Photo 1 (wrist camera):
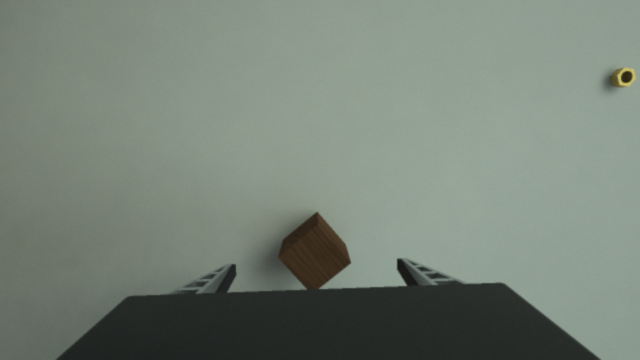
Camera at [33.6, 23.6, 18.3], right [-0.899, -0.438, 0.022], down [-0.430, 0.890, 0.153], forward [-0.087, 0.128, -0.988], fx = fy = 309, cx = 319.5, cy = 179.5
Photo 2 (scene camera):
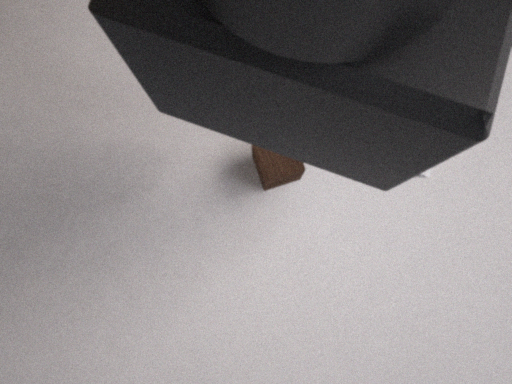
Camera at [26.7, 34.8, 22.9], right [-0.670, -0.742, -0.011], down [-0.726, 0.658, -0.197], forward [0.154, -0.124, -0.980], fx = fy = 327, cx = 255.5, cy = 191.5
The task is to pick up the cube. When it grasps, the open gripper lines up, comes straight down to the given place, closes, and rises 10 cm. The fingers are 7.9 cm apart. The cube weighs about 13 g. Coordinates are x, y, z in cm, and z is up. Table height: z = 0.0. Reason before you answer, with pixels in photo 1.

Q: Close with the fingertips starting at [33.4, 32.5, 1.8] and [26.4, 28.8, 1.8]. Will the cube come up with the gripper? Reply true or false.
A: Open fingertips: [247, 276] and [386, 271]
Their height above the table: 1.8 cm
Way in: clear.
The fingers overlap it by 1.0 cm from their tips.
They meet a corner or a slope.
That's too steep for friction to hold.
Answer: false
